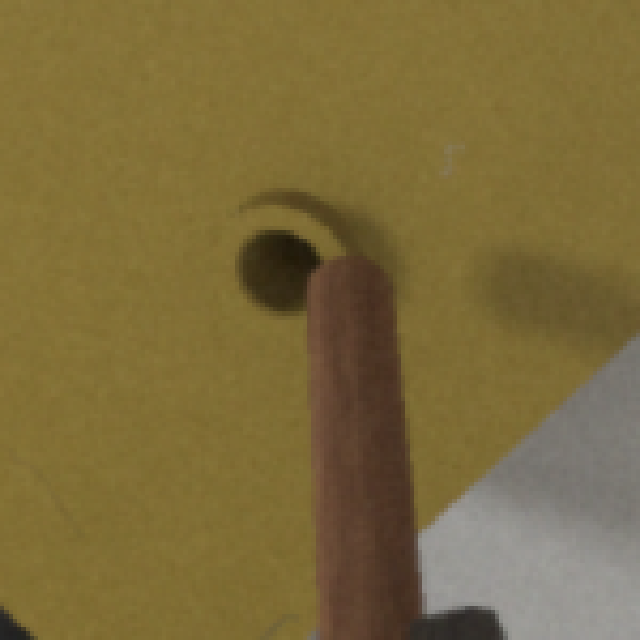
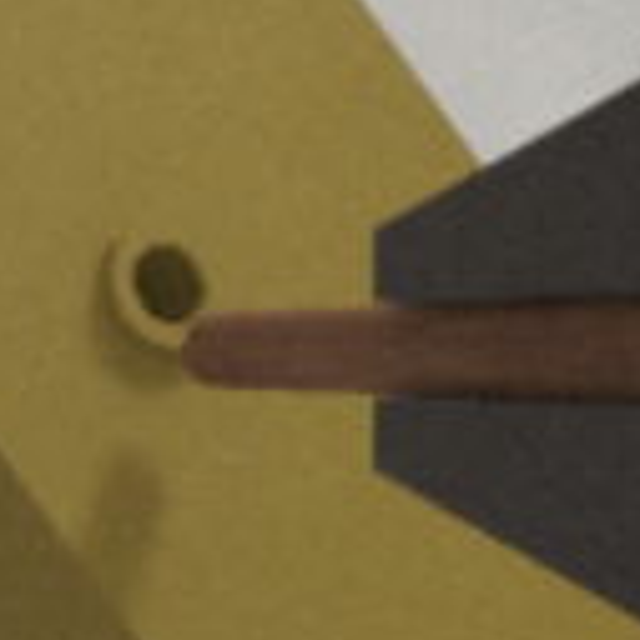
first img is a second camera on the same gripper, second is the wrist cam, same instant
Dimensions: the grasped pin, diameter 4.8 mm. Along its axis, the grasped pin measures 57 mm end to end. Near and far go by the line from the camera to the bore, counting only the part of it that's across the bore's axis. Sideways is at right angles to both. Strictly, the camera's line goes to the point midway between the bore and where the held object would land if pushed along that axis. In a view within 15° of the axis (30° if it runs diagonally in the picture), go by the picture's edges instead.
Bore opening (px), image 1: (282, 274)
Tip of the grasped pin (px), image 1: (349, 290)
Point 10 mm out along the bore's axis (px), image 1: (224, 362)
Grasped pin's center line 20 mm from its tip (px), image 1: (367, 548)
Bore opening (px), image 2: (170, 284)
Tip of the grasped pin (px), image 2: (217, 350)
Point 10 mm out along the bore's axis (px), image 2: (257, 235)
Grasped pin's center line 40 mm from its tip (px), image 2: (540, 350)
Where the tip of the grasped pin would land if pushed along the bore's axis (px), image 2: (185, 365)
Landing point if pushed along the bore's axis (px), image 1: (368, 259)

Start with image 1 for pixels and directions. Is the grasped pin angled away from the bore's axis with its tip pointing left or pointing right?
Left

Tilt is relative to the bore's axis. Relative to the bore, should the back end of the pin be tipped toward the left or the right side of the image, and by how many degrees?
Toward the left side, 19 degrees

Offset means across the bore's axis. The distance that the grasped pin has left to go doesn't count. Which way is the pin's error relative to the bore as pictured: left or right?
Right

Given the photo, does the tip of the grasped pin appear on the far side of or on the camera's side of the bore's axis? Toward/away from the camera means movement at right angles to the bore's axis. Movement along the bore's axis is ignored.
Camera's side

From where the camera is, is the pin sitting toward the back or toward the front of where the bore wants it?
front
